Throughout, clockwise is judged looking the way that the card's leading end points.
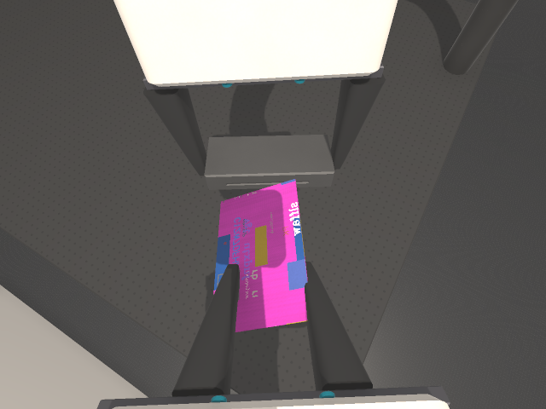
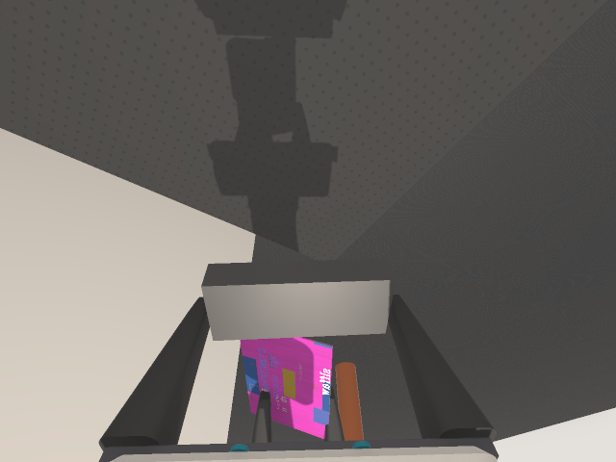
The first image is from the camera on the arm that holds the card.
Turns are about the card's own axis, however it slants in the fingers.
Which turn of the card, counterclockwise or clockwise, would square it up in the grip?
clockwise
